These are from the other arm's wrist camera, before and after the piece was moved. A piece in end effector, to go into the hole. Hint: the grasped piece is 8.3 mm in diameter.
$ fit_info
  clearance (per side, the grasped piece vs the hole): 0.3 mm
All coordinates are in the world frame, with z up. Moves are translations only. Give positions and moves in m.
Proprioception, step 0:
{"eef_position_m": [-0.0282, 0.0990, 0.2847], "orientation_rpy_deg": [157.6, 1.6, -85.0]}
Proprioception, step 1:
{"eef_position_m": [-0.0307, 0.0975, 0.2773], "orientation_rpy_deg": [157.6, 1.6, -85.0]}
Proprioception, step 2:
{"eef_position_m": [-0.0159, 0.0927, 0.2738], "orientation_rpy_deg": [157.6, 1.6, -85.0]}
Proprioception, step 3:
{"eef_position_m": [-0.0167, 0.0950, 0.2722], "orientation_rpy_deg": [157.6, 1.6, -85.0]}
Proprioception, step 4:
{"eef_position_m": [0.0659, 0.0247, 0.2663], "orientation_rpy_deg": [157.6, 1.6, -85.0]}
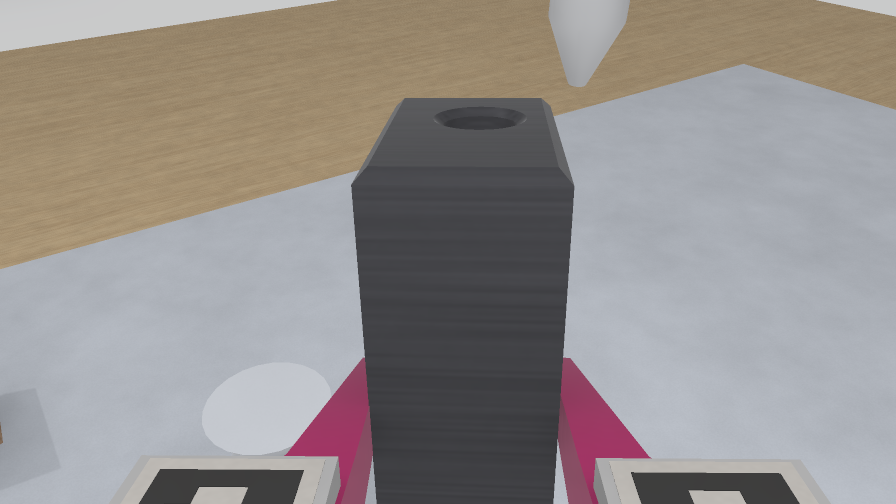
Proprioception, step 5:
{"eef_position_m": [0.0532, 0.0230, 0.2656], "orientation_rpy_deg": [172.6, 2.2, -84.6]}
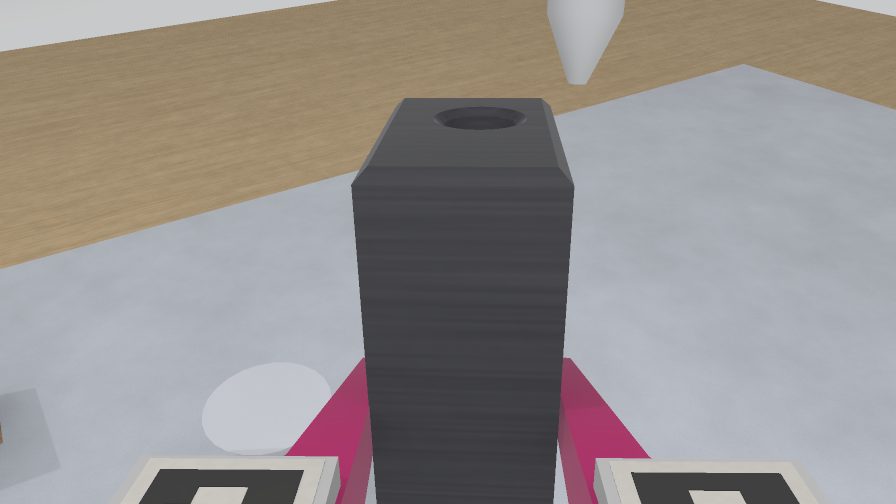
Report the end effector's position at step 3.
[-0.0167, 0.0950, 0.2722]
